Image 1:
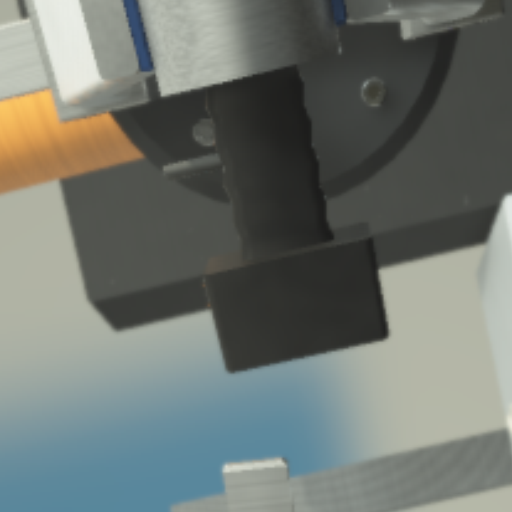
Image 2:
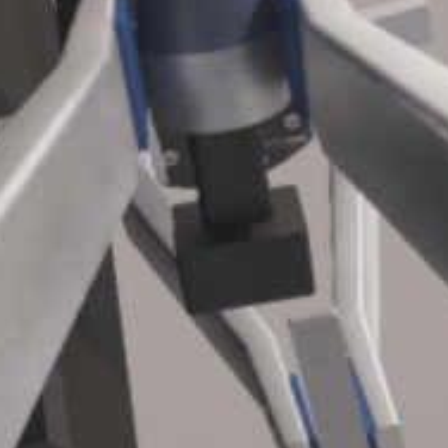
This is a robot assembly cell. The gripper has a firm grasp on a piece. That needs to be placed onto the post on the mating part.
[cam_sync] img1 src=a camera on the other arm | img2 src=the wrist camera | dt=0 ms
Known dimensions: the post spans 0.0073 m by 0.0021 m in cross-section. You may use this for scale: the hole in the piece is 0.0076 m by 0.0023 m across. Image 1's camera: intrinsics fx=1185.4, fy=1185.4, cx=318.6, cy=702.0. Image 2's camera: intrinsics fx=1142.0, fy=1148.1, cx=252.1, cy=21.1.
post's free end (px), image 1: (254, 461)
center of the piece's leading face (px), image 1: (308, 344)
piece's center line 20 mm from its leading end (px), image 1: (267, 151)
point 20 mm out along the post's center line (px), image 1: (227, 277)
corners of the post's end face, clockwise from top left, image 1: (227, 463), (282, 457), (281, 460), (226, 466)
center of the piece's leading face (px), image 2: (247, 280)
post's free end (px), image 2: (311, 314)
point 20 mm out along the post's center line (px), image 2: (282, 199)
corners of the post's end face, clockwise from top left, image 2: (290, 317), (331, 307), (332, 312), (291, 321)
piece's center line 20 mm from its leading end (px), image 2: (227, 155)
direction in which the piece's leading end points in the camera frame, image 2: [0.13, 0.92, 0.36]
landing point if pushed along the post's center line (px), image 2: (265, 345)
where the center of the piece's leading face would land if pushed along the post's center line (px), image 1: (319, 443)
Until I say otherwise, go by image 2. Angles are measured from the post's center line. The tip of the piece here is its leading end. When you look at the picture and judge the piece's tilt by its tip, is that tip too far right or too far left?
The tip is too far left.
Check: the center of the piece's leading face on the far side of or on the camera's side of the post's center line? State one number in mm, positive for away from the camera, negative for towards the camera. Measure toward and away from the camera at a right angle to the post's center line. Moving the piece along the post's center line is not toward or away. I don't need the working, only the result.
-4.0
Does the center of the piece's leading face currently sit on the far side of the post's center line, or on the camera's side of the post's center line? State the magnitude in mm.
4.0 mm to the camera's side
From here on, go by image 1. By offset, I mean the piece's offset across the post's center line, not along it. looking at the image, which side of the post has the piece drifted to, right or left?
right
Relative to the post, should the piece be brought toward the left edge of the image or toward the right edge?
It should be brought toward the left edge.
